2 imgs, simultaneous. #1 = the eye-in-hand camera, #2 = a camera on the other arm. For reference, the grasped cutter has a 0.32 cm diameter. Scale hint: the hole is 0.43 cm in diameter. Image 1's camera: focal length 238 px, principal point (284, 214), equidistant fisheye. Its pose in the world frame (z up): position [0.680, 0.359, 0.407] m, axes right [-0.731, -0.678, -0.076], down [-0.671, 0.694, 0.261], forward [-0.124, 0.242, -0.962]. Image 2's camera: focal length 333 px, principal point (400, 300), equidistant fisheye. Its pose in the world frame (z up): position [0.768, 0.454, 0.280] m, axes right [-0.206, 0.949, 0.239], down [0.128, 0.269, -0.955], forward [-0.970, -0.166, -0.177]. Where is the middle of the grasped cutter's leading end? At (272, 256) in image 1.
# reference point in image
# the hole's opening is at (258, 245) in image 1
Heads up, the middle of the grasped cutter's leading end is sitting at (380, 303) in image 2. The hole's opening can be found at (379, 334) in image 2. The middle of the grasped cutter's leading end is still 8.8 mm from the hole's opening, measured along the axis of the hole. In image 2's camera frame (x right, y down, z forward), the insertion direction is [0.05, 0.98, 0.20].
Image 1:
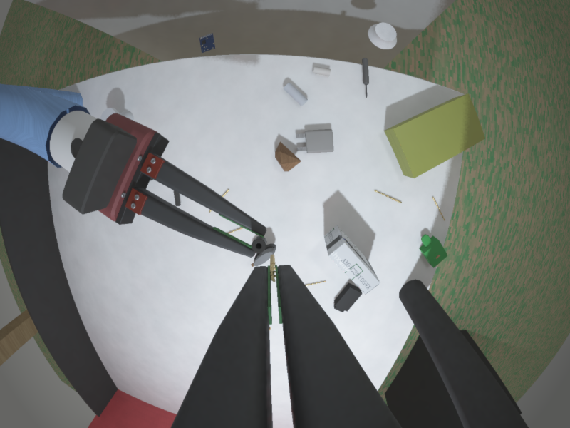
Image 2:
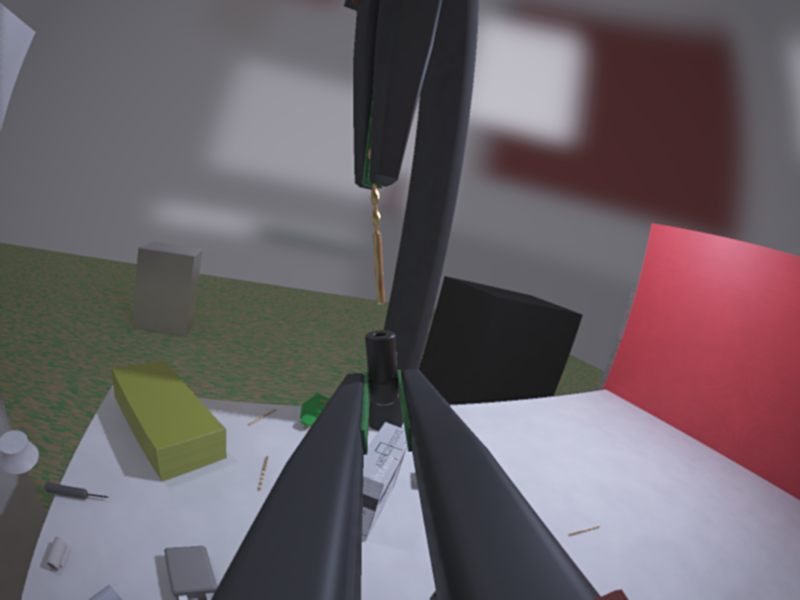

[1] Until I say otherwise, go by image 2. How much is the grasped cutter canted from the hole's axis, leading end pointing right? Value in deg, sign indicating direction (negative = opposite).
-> 0
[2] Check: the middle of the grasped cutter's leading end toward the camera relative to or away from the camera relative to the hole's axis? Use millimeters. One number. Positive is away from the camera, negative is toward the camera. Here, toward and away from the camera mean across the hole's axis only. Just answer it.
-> +12
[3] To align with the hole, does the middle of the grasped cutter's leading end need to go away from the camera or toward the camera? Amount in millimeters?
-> 12 mm toward
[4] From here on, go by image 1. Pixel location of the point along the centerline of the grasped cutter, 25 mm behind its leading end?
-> (272, 263)
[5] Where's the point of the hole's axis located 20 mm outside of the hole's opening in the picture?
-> (257, 250)
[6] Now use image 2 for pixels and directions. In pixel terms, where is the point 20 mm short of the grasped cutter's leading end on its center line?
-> (377, 251)
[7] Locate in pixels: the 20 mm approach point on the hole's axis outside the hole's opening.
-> (376, 278)
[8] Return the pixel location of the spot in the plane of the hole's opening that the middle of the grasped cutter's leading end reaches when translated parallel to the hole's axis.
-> (382, 325)
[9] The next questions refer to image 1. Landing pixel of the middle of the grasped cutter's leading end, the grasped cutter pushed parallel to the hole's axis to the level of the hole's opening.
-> (272, 254)
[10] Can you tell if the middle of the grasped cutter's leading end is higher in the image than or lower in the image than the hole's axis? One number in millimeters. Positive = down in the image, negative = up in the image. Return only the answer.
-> +6
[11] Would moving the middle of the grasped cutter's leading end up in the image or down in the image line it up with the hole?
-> Up
